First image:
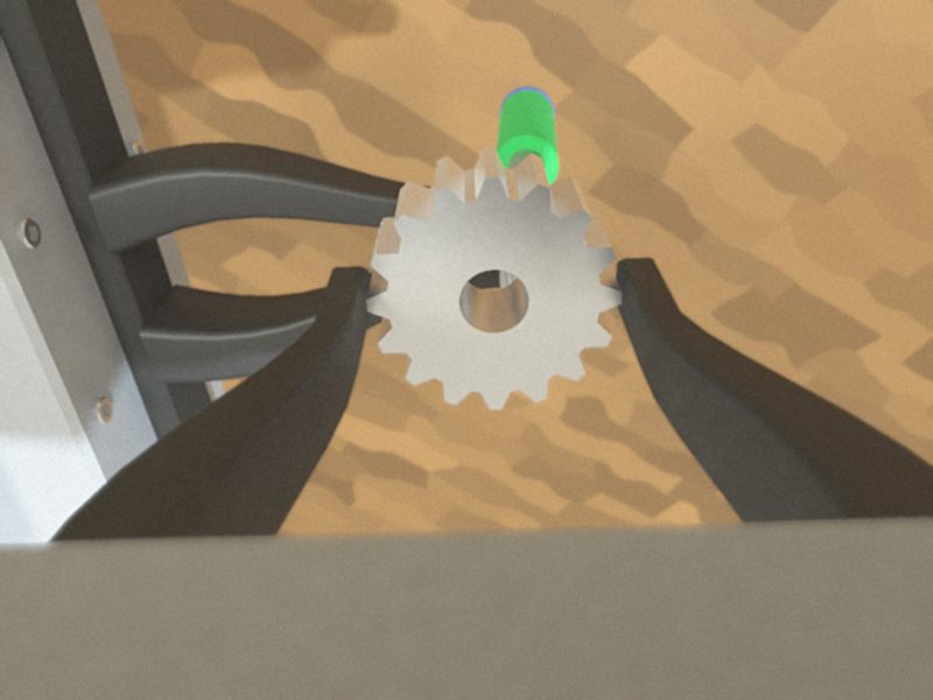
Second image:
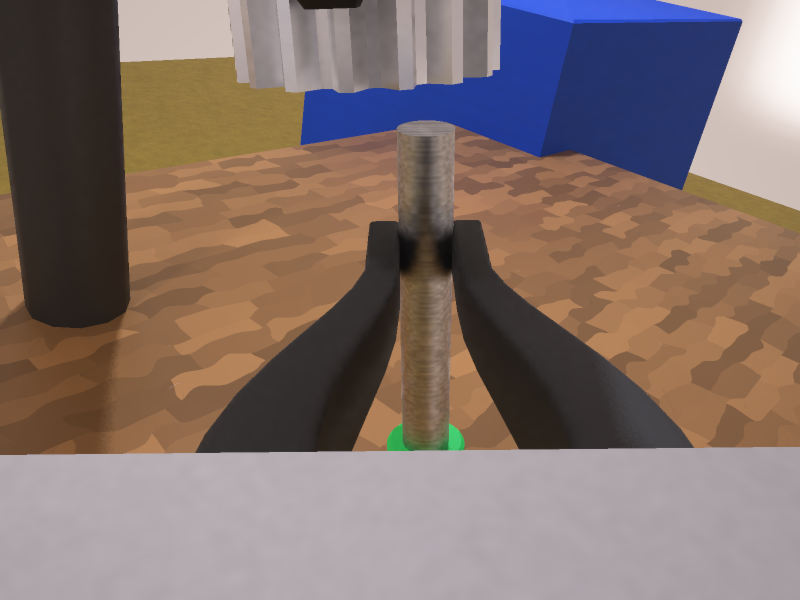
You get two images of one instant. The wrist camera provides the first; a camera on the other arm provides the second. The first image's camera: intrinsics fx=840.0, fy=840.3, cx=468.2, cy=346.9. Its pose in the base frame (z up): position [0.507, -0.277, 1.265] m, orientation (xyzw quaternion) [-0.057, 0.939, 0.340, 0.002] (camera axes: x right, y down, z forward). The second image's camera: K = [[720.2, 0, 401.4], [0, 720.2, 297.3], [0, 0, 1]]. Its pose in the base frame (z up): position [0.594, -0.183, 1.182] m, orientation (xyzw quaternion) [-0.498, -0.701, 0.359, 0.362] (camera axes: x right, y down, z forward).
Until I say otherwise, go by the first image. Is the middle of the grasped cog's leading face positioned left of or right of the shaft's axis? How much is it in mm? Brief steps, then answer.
Leading end at [490, 261], shaft at [525, 279]
Gap along the axis ≈ 8.7 mm
Pushed straight on, it lands at [493, 238]
Its miss has a component of 34.2 px left
Scale that way ≈ 6.35 px/mm
Offset = 34.2 / 6.35 = 5.4 mm
Answer: Left, 5.4 mm
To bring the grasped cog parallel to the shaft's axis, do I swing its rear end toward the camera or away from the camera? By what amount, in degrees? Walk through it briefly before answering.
Leading end at [490, 261]
10 mm back along its center line: [493, 289]
If it were straight, that would be at [488, 291]
The difference has a component of 2.1 px toward the camera
At about 6.58 px/mm, that's 2.1 / 6.58 = 0.3 mm
Its rear end leans asin(0.3 / 10) = 2° that way, so its leading end points away from the camera
Answer: Away, 2°
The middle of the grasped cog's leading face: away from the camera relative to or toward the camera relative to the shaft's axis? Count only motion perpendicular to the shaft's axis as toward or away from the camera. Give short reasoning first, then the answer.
The first image: leading end at [490, 261], shaft at [525, 279]
The second image: leading end at [369, 72], shaft at [425, 128]
Let g be the gap along the axis, d the offset away from the first image's camera, and s the offset to the right in the first image
s ≈ -5.4 mm
In the first image it looks -2.6 mm out along the axis: 0.43 g + 0.9 d + 0.04 s = -2.6
In the second image it looks 7.2 mm out along the axis: 0.96 g - 0.03 d + 0.27 s = 7.2
Solving: g = 8.8 mm, d = -6.9 mm
Answer: Toward
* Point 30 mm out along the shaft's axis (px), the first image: [524, 380]
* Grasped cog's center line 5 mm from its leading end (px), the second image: [366, 31]
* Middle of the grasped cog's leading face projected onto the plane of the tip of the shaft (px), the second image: [371, 137]
